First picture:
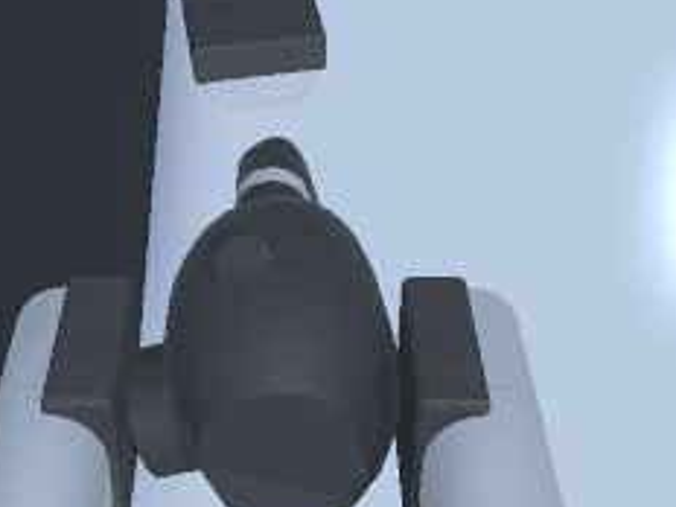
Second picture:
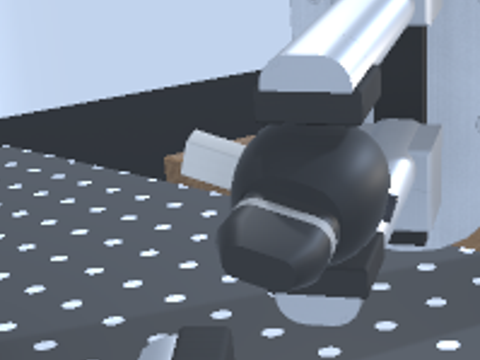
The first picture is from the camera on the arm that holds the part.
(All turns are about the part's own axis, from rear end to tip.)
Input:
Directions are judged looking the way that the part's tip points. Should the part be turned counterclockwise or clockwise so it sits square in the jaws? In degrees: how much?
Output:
clockwise, 16°
